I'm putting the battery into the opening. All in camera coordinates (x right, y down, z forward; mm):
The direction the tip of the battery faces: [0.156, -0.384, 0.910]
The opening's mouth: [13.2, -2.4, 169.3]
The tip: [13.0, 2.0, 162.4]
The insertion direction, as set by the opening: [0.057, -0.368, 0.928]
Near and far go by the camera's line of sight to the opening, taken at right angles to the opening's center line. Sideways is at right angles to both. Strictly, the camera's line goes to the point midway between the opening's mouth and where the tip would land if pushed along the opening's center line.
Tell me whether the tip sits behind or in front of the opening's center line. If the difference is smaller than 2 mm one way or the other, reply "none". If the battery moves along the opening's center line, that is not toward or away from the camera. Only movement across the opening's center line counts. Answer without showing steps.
none
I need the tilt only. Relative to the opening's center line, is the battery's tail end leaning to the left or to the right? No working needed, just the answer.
left
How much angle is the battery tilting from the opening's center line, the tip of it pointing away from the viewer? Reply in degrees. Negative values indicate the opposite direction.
-0.8
